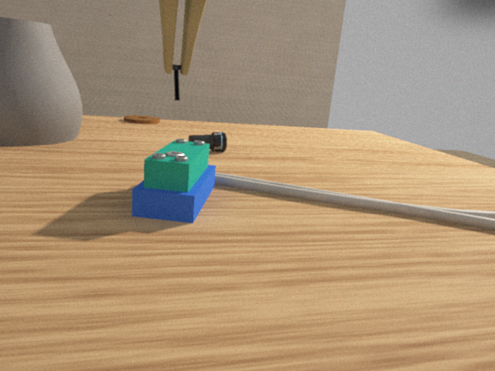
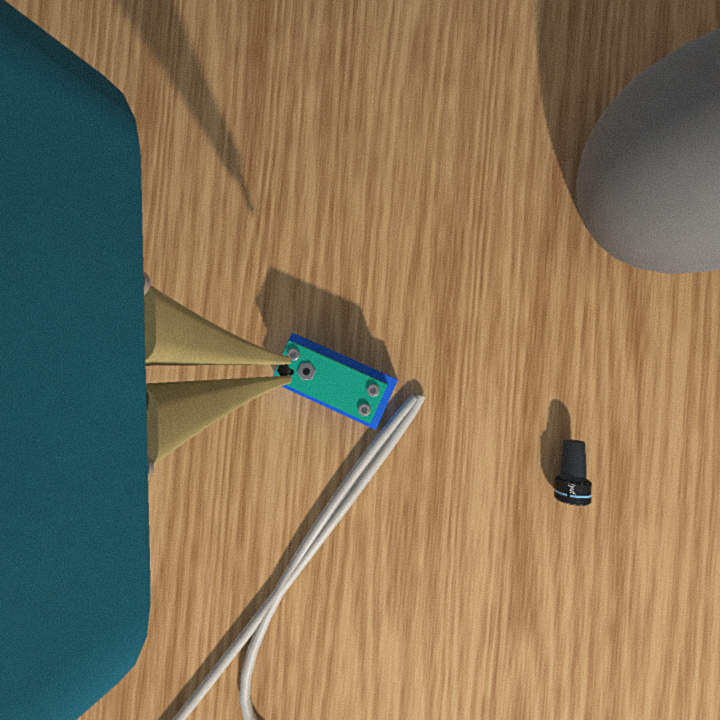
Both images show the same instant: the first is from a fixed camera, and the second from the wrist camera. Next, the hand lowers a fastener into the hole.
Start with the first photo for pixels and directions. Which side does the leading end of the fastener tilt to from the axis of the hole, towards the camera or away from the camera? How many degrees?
Towards, 2°
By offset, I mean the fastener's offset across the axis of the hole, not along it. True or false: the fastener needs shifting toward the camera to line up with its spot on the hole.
False
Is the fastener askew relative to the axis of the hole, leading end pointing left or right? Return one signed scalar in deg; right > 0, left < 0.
5
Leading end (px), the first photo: (177, 100)
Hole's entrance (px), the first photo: (174, 153)
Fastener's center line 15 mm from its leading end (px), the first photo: (176, 67)
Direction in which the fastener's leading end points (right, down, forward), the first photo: [0.00, 0.97, 0.25]
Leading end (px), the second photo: (291, 372)
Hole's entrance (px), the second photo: (306, 371)
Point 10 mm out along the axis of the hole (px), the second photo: (301, 371)
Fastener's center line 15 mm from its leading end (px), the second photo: (283, 370)
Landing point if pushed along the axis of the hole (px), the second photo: (304, 371)
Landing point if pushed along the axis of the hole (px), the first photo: (175, 153)
